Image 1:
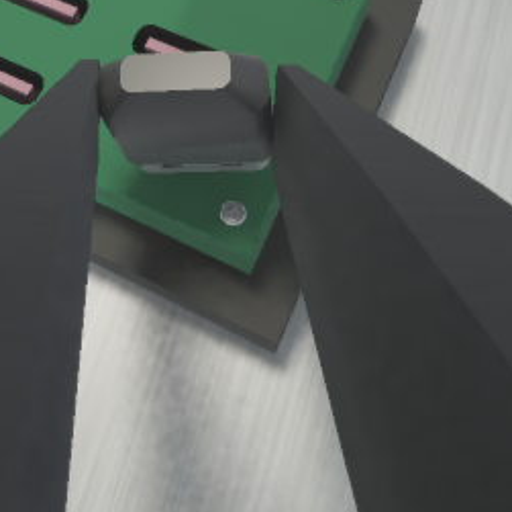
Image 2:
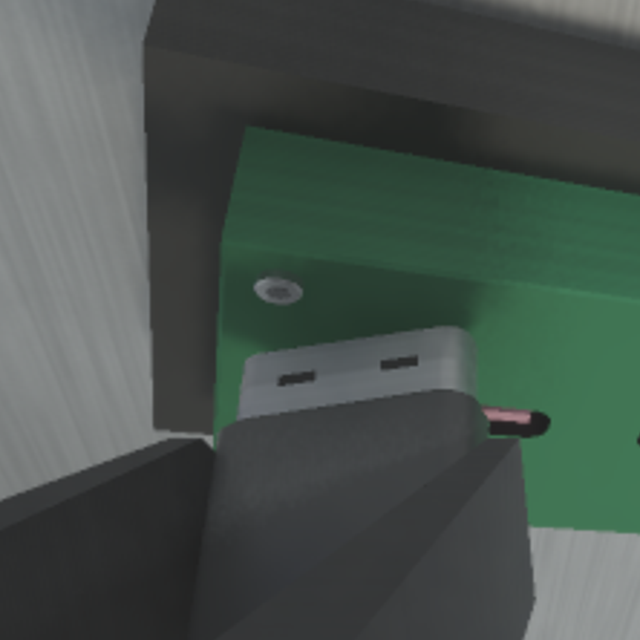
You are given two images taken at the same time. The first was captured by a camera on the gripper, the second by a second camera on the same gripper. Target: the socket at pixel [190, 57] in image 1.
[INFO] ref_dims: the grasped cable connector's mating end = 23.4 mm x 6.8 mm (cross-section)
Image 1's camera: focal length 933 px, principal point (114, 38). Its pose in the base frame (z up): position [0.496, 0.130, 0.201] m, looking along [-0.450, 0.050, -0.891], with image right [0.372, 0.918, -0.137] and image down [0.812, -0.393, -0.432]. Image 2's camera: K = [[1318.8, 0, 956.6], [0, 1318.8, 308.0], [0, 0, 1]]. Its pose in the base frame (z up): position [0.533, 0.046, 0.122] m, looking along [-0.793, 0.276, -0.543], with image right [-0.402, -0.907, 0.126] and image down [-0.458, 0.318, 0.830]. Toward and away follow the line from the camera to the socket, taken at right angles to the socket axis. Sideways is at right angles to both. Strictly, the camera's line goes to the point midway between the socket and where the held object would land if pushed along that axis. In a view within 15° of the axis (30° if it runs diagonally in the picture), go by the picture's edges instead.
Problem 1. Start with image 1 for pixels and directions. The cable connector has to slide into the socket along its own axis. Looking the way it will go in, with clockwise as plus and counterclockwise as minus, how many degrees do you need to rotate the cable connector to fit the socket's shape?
+25.4°
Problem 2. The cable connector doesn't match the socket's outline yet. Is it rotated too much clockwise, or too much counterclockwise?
It's rotated too much counterclockwise.
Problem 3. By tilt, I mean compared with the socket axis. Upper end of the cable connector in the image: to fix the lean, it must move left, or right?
right
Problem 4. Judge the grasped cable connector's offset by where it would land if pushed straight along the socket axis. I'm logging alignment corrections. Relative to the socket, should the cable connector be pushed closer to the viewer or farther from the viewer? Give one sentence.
It should be pushed farther from the viewer.
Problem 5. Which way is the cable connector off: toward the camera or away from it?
Toward the camera, 20.4 mm.
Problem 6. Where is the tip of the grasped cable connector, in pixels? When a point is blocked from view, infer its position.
(203, 153)
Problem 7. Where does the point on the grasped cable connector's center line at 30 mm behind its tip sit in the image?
(182, 92)
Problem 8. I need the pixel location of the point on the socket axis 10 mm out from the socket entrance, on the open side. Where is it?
(187, 34)
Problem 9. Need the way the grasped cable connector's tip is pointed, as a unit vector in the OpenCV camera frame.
[0.19, 0.41, 0.89]
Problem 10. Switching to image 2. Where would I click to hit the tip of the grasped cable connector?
(363, 355)
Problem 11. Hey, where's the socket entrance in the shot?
(449, 416)
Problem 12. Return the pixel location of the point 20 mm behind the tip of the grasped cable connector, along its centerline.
(349, 523)
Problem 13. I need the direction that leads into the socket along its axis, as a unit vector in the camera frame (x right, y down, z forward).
[-0.13, -0.83, 0.54]
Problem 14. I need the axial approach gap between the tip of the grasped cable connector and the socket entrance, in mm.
3.3 mm
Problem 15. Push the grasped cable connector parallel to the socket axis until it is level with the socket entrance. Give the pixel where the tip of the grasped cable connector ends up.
(366, 329)
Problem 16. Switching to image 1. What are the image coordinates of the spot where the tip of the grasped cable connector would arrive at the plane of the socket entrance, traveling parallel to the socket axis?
(204, 159)
